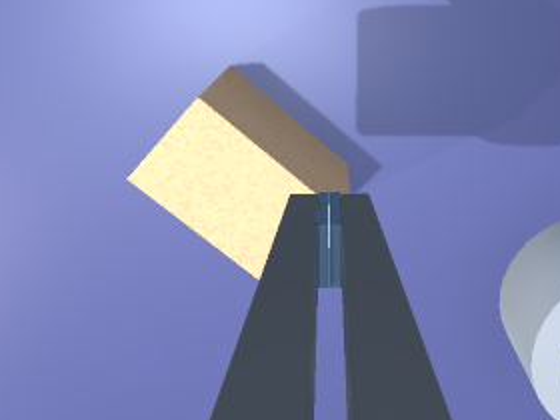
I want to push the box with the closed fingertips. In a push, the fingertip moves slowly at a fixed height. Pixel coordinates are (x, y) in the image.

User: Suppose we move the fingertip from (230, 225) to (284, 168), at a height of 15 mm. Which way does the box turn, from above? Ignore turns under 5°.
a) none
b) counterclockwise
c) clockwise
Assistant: b
